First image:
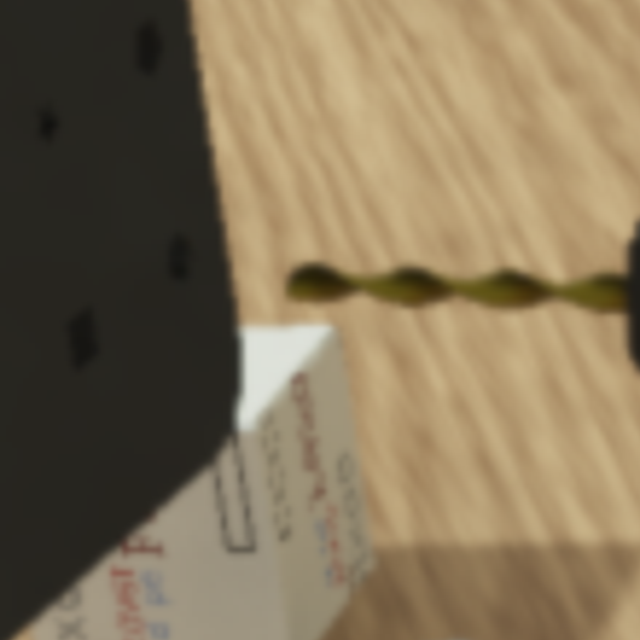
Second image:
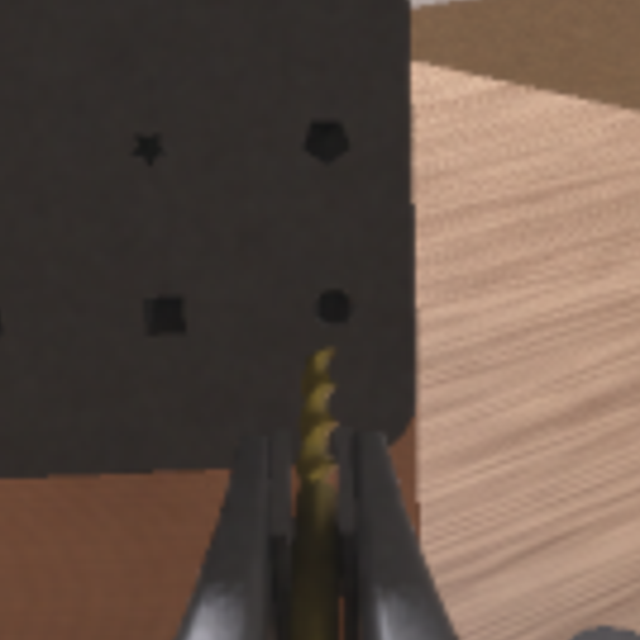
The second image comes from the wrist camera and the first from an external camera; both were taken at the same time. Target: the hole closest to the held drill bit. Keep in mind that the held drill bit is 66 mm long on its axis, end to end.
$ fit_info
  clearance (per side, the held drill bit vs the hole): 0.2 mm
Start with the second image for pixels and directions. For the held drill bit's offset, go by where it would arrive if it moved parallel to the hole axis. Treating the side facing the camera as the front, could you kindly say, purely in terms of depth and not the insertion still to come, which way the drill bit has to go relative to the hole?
Toward the front
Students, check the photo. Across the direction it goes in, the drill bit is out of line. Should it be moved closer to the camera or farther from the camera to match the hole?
Closer
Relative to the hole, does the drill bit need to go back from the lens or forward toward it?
Forward toward the lens, 1.5 mm.
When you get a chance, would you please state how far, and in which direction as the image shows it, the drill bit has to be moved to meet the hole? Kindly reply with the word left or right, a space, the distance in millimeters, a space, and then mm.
right 1.9 mm
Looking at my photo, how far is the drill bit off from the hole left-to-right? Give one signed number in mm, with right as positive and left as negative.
-1.9 mm
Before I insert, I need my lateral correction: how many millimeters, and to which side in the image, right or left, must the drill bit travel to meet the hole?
1.9 mm, right
